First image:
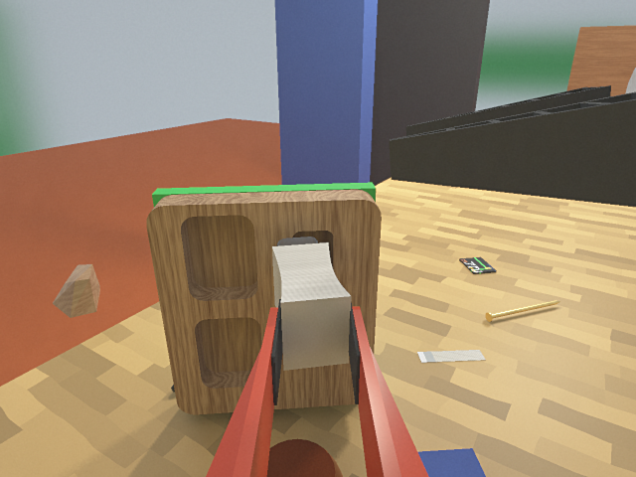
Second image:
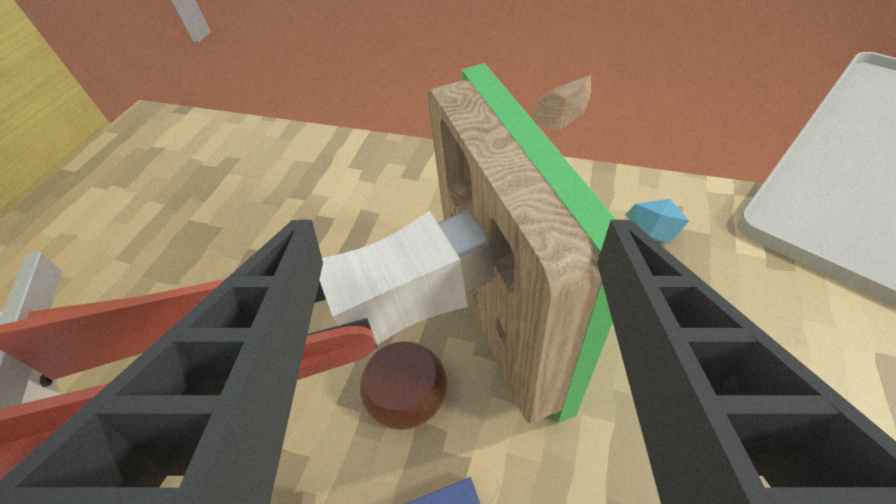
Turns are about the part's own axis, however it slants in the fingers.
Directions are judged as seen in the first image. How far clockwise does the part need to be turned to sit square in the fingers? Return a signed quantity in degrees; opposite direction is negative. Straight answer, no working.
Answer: 0
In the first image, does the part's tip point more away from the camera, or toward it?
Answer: away
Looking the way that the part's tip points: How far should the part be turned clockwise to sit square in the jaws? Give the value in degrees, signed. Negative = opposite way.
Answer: 0
